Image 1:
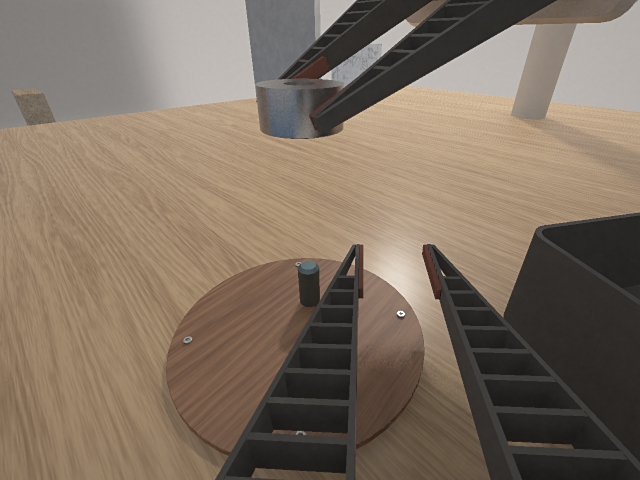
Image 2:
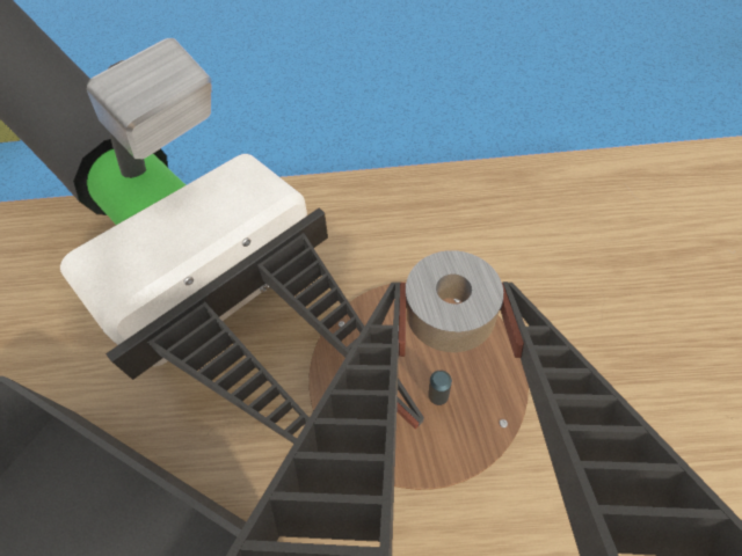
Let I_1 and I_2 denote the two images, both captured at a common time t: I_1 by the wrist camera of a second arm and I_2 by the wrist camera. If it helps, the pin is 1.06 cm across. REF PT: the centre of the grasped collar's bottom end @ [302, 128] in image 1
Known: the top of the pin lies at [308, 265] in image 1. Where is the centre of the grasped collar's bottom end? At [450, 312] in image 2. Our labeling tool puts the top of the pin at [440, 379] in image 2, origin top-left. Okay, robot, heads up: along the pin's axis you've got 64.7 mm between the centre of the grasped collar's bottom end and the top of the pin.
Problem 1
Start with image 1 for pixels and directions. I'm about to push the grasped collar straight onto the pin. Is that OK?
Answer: Yes. It's lined up and straight, so slide it straight on.
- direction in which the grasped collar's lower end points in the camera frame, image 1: [0.00, 0.85, 0.53]
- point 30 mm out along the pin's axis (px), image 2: [444, 352]
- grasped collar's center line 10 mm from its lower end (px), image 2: [452, 297]
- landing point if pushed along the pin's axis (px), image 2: [440, 379]
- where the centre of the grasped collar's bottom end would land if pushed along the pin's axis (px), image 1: [308, 264]
